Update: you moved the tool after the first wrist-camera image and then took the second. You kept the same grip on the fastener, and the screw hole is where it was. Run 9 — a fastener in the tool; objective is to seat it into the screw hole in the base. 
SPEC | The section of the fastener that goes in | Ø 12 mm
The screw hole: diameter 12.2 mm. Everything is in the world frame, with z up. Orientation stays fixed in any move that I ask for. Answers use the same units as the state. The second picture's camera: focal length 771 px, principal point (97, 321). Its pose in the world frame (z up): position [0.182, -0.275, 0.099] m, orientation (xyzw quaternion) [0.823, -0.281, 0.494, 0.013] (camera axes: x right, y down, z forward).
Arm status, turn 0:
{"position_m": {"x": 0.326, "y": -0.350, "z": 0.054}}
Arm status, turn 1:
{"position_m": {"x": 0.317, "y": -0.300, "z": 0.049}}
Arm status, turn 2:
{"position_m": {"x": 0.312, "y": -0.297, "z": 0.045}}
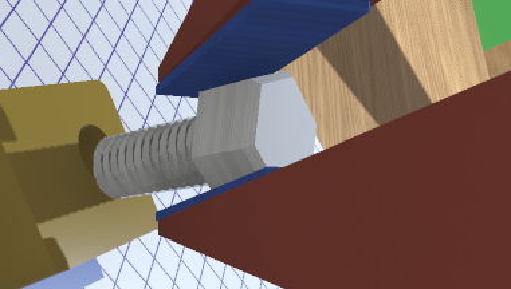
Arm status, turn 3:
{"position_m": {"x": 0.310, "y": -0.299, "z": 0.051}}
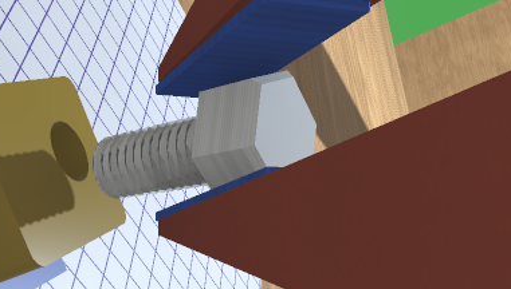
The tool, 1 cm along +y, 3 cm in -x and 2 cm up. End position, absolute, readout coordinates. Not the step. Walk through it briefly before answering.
Now at {"x": 0.310, "y": -0.299, "z": 0.051}
Move by {"x": -0.030, "y": 0.010, "z": 0.020}
x: 0.310 - 0.030 = 0.280
y: -0.299 + 0.010 = -0.289
z: 0.051 + 0.020 = 0.071
So: {"x": 0.280, "y": -0.289, "z": 0.071}
